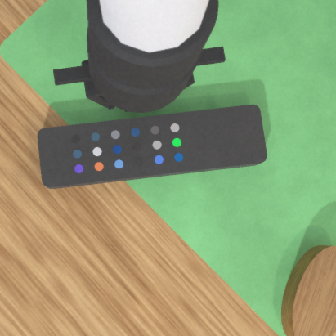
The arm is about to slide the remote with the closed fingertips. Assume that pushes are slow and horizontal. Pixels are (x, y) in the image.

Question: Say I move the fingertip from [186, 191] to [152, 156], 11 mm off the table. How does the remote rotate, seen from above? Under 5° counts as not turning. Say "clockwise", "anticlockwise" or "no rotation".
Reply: no rotation
